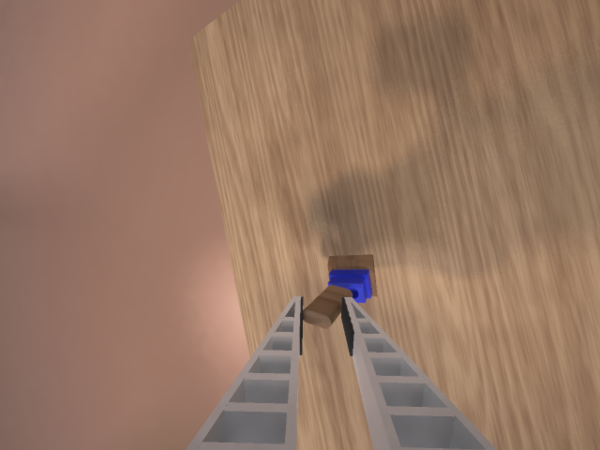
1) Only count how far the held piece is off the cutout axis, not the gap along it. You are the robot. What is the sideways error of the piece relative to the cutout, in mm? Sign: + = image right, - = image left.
-3.8 mm
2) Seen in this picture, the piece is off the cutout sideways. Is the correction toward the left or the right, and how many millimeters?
Toward the right, 3.8 mm
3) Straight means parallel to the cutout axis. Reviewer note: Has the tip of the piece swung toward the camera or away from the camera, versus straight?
The tip has swung 4° away from the camera.
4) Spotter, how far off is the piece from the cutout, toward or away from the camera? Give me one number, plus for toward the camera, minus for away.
+4.3 mm
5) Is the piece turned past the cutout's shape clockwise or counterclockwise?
clockwise
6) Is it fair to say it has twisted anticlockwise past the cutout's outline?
No
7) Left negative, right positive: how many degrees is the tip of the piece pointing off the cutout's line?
7°
